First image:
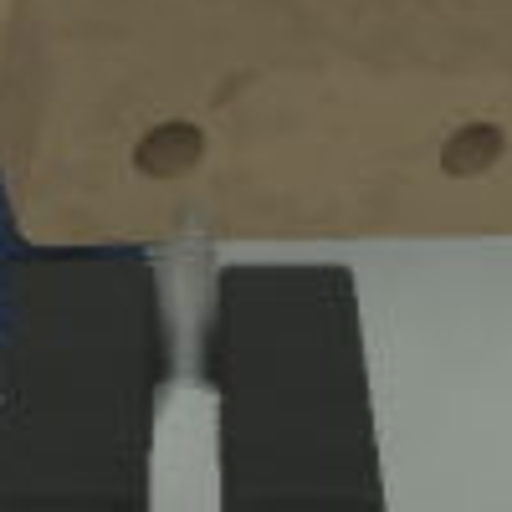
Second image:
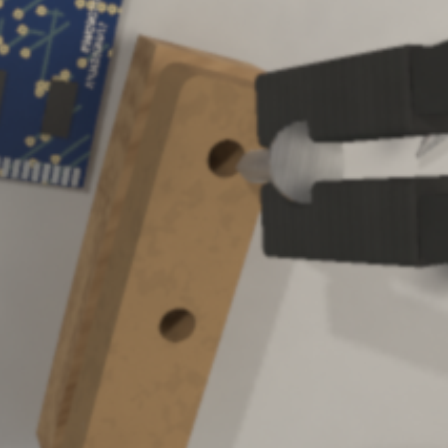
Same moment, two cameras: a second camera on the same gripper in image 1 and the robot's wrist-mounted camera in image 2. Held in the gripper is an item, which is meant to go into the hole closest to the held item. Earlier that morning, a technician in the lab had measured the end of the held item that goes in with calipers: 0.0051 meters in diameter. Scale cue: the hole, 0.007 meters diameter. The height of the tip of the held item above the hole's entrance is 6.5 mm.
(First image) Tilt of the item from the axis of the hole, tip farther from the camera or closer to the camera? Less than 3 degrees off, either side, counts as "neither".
farther
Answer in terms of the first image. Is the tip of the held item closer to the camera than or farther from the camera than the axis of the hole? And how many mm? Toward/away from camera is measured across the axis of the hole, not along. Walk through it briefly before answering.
The first image: tip at (188, 199), hole at (169, 150)
The second image: tip at (237, 167), hole at (226, 158)
Let g be the gap along the axis, d the offset away from the first image's camera, and s the offset to the right in the first image
s ≈ -0.3 mm
In the first image it looks 4.6 mm out along the axis: 0.69 g + 0.72 d = 4.6
In the second image it looks 2.4 mm out along the axis: 0.42 g - 0.49 d + 0.76 s = 2.4
Solving: g = 6.5 mm, d = 0.2 mm
Answer: 0.2 mm farther
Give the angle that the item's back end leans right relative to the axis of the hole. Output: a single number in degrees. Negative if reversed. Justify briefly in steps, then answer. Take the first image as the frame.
Tip at (188, 199)
20 mm back along its center line: (186, 362)
If it were straight, that would be at (259, 357)
The difference has a component of 68.2 px left
At about 12.12 px/mm, that's 68.2 / 12.12 = 5.6 mm
Its back end leans asin(5.6 / 20) = 16° that way, so its tip points right
Answer: -16
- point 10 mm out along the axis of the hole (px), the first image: (202, 222)
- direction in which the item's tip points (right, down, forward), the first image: [0.01, -0.71, 0.71]
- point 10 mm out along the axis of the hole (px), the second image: (246, 175)
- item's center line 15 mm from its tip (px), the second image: (272, 165)
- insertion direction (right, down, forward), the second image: [-0.35, -0.28, 0.90]
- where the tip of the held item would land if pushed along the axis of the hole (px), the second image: (225, 157)
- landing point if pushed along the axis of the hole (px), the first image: (167, 153)
